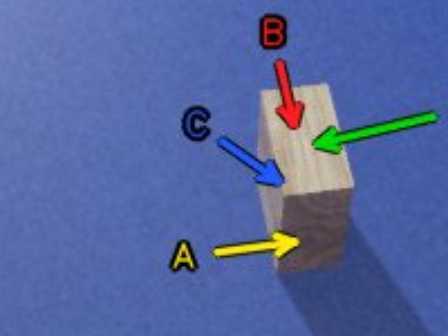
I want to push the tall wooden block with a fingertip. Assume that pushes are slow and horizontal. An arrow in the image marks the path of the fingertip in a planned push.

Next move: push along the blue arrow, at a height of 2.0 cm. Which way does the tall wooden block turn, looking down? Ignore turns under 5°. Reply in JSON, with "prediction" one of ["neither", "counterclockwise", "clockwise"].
{"prediction": "clockwise"}
